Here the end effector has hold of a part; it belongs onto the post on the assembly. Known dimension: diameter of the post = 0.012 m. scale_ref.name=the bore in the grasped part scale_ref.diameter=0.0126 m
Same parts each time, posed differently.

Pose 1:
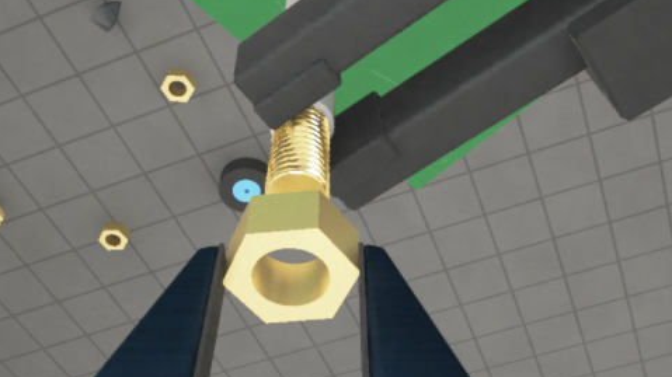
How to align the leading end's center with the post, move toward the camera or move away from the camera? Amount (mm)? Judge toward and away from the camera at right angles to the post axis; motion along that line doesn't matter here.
0.0 mm
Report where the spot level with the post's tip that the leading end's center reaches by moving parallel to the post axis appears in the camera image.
(296, 197)

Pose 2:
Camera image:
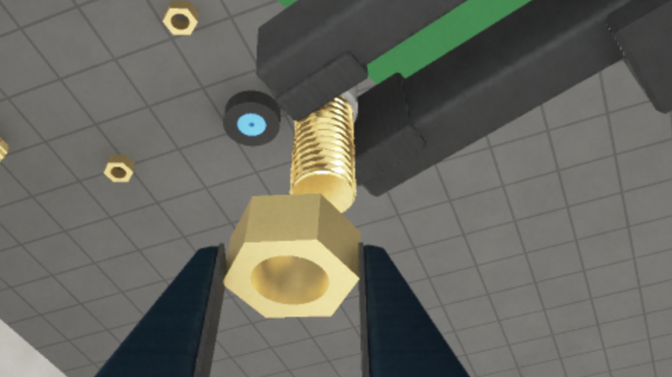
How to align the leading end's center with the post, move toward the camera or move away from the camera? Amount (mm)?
toward, 0.3 mm
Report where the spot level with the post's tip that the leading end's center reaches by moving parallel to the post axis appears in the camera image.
(297, 196)

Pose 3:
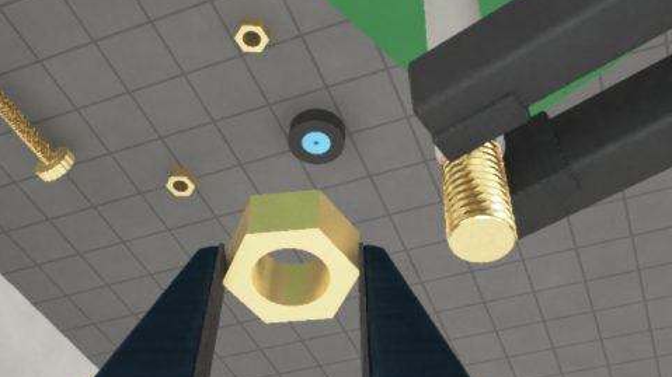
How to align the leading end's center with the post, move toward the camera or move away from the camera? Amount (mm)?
away, 3.3 mm
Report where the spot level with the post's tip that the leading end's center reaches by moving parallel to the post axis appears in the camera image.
(295, 226)

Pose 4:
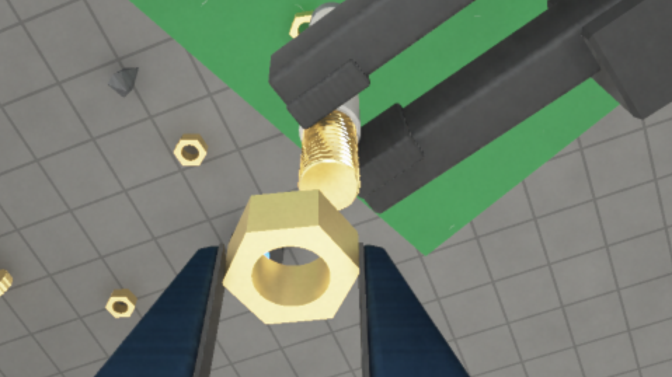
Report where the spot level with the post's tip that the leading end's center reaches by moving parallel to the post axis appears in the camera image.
(297, 186)

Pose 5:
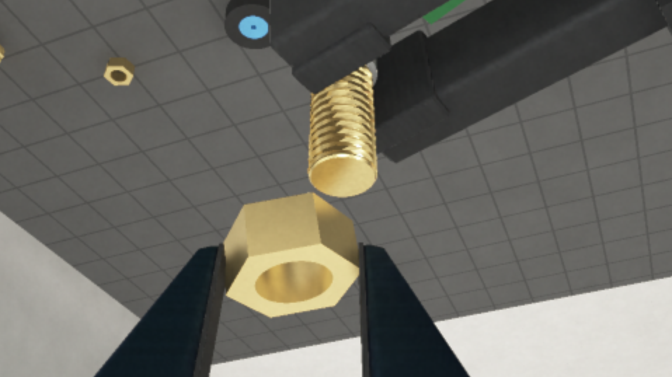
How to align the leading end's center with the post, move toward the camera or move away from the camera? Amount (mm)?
toward, 5.2 mm
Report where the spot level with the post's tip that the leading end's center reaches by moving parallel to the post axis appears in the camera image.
(289, 195)

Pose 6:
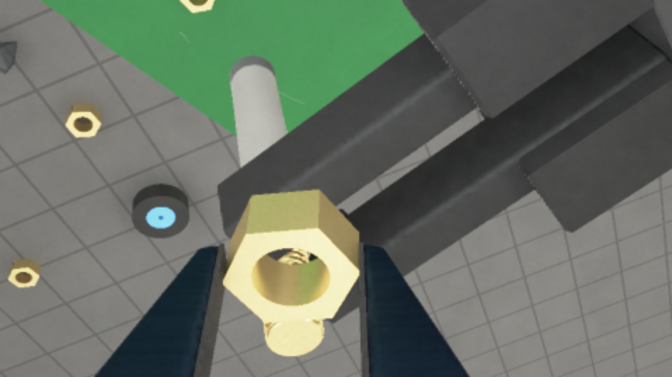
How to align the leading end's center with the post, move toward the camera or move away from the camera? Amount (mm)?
away, 31.2 mm
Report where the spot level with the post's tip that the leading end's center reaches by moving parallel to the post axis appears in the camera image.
(290, 219)

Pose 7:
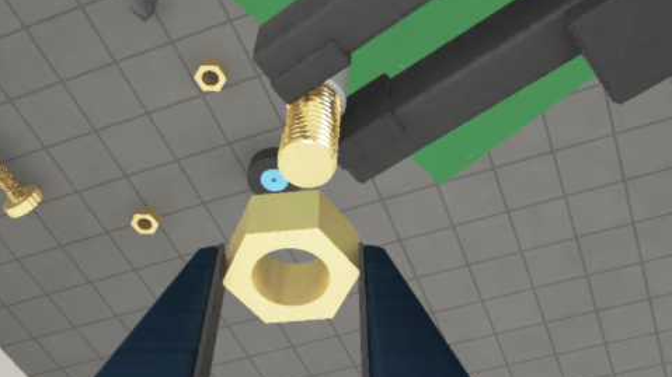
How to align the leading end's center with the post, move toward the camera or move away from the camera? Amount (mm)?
away, 2.3 mm
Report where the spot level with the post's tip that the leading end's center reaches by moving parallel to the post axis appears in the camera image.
(306, 155)

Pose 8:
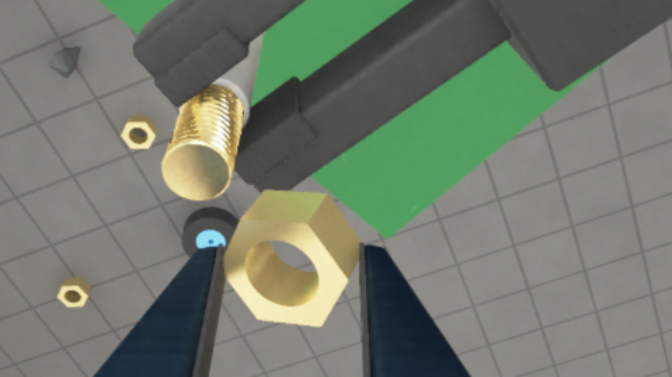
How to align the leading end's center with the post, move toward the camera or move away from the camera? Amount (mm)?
toward, 8.3 mm
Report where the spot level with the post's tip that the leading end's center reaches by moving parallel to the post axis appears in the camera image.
(303, 229)
